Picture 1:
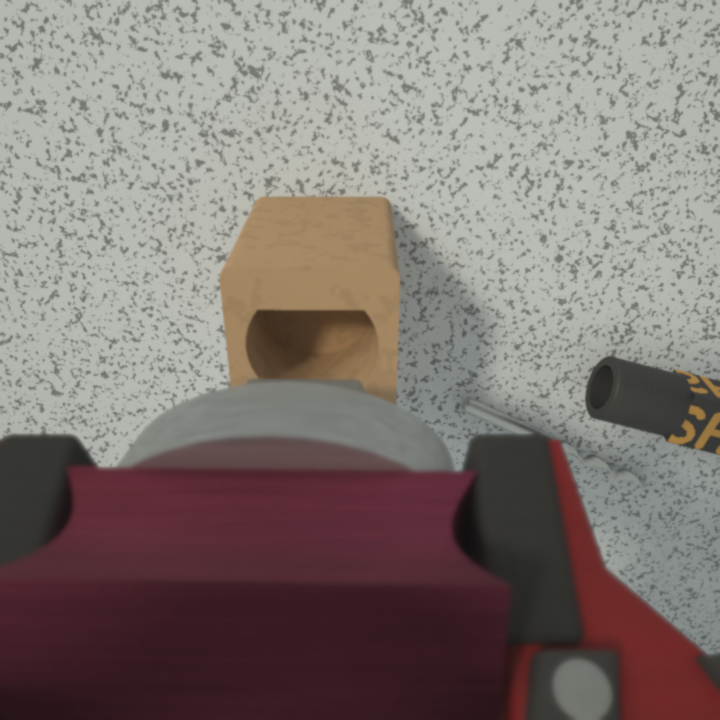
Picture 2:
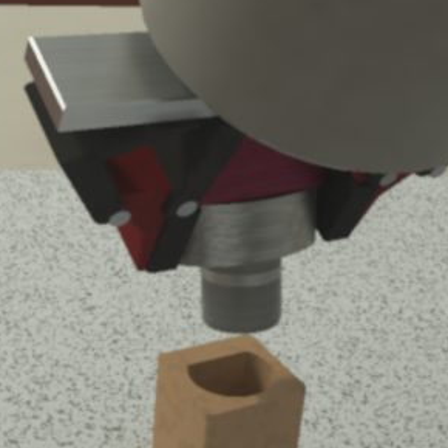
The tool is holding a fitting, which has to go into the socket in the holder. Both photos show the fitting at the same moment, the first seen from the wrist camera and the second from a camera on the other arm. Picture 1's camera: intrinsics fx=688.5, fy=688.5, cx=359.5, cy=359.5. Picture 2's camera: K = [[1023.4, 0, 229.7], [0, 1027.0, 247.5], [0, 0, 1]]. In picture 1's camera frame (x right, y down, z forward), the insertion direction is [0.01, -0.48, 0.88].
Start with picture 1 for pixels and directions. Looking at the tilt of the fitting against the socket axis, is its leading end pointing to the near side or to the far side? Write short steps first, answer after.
If it were straight, the fitting would be seen about 34° from end-on
It's seen about 24° from end-on
Its rear end leans 34 - 24 = 10° to the near side, so its leading end points to the far side
Final answer: far side

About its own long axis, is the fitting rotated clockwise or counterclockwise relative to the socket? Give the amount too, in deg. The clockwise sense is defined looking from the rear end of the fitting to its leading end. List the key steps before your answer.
Across its leading end, its midline runs from (242, 411) to (367, 413)
Matched to the socket, that would run from (242, 411) to (367, 413)
So it's rolled about 0°
Final answer: 0°

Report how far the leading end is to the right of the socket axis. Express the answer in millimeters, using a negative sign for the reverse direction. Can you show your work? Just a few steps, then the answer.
Leading end at (305, 412), socket at (312, 347)
Gap along the axis ≈ 16.6 mm
Pushed straight in, it lands at (312, 358)
Its miss has a component of 1.8 px right
Scale that way ≈ 5.95 px/mm
Offset = 1.8 / 5.95 = 0.3 mm
Final answer: 0.3

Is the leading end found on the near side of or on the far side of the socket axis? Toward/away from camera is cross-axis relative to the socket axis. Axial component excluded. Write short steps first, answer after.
Picture 1: leading end at (305, 412), socket at (312, 347)
Picture 2: leading end at (241, 319), socket at (231, 371)
Let g be the gap along the axis, d the offset away from picture 1's camera, and s the offset to the right in picture 1
s ≈ 0.3 mm
In picture 1 it looks 9.7 mm out along the axis: 0.47 g + 0.88 d = 9.7
In picture 2 it looks 13.0 mm out along the axis: 0.84 g - 0.49 d + 0.23 s = 13.0
Solving: g = 16.6 mm, d = 2.1 mm
Final answer: far side

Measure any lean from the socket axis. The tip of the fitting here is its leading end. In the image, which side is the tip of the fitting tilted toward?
Right

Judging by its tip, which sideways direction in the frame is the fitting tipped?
Right

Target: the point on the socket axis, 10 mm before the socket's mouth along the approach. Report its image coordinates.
(307, 377)

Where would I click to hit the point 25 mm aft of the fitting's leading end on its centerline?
(284, 501)

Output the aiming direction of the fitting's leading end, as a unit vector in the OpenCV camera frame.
[0.02, -0.33, 0.94]

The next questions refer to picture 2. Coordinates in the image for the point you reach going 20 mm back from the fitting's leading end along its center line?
(241, 241)

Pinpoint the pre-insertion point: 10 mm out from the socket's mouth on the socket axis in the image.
(234, 337)

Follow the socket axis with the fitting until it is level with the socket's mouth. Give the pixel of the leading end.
(235, 376)

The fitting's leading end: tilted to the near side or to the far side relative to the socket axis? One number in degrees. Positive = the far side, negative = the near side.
-7
